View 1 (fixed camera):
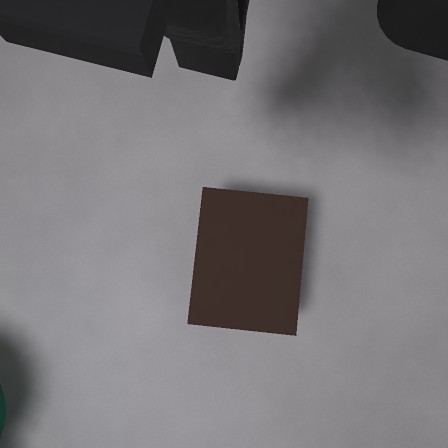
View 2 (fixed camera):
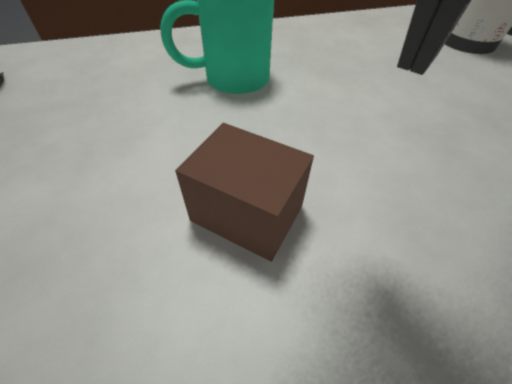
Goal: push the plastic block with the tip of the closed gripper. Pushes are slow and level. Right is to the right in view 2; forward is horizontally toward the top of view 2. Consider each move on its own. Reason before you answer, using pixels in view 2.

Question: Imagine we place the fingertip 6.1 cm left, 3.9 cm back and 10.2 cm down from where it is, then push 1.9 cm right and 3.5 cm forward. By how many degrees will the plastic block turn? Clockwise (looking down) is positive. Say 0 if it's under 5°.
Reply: Center of mass: (246, 190)
Path: (250, 275) to (281, 222)
Looking along the push, its line passes 2.6 cm right of the center of mass.
Pushing on the right turns it counterclockwise.
Answer: -36

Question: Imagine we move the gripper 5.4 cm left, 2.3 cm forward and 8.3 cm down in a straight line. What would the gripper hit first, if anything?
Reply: Path of the gripper's tip: (417, 60) to (262, 169)
Height above the table: 11.3 cm to 2.9 cm
After 7.8 cm, a finger hits the plastic block at (277, 163).
Answer: The plastic block

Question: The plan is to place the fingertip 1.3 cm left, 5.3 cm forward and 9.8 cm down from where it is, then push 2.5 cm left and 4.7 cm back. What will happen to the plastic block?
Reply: Center of mass: (246, 190)
Path: (316, 155) to (286, 205)
Looking along the push, its line passes 2.4 cm left of the center of mass.
Pushing on the left turns it clockwise.
Answer: It slides, and turns clockwise by about 30° (seen from above).

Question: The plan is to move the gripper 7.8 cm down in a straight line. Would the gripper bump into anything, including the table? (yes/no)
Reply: Path of the gripper's tip: (417, 60) to (356, 194)
Height above the table: 11.3 cm to 3.4 cm
Nothing is in the way.
Answer: no

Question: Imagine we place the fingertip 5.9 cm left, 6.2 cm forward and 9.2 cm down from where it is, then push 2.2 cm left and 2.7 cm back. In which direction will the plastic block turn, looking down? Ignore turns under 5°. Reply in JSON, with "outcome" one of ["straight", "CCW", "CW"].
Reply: Center of mass: (246, 190)
Path: (254, 140) to (221, 165)
Looking along the push, its line passes 3.0 cm right of the center of mass.
Pushing on the right turns it counterclockwise.
Answer: {"outcome": "CCW"}
